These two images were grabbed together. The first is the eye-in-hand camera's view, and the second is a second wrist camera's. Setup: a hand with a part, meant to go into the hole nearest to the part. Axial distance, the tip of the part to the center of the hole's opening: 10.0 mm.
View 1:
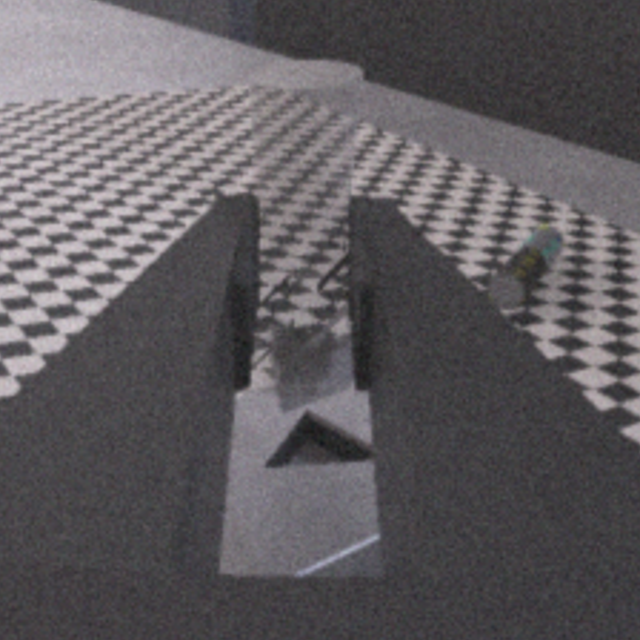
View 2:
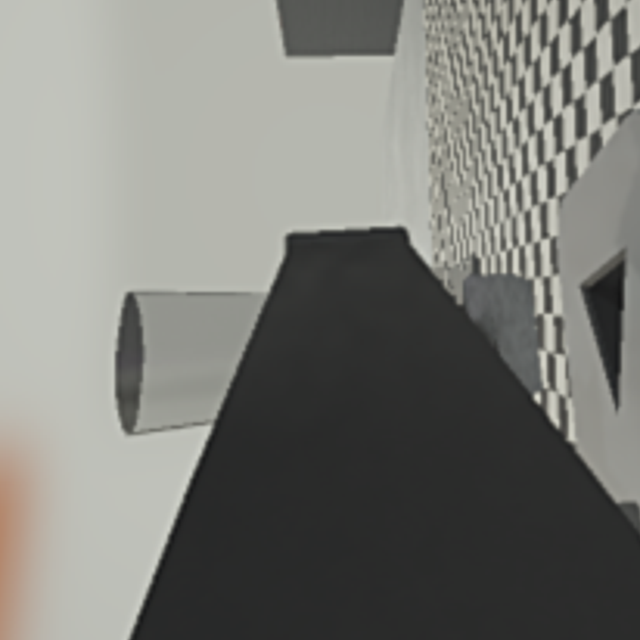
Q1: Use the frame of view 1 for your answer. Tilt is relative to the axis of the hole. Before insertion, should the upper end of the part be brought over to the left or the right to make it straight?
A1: right

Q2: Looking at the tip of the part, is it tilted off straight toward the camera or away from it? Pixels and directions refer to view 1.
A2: Away

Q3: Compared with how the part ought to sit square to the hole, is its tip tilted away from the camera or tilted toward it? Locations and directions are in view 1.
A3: Away from the camera

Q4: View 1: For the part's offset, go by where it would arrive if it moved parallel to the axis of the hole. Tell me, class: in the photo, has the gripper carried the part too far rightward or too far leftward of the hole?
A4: It has carried it too far leftward.

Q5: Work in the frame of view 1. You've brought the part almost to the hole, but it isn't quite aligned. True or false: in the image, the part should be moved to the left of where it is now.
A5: False

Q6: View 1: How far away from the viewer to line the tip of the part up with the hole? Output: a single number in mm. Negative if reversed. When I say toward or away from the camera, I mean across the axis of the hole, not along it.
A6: -0.9

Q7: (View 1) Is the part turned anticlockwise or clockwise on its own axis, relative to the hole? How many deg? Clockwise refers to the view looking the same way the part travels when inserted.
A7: 26.2° anticlockwise
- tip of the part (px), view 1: (302, 391)
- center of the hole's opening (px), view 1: (322, 444)
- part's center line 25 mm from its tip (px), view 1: (303, 258)
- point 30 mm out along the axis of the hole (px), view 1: (330, 287)
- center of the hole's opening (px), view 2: (606, 315)
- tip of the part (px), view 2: (530, 337)
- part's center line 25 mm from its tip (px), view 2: (353, 348)
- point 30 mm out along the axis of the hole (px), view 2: (388, 318)
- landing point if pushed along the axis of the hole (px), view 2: (601, 336)
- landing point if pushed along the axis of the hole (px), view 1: (300, 441)

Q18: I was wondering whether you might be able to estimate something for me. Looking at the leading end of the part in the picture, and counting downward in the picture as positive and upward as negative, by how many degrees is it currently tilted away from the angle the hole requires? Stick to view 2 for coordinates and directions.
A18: -2.7°

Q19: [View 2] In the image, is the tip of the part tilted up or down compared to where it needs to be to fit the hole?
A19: up
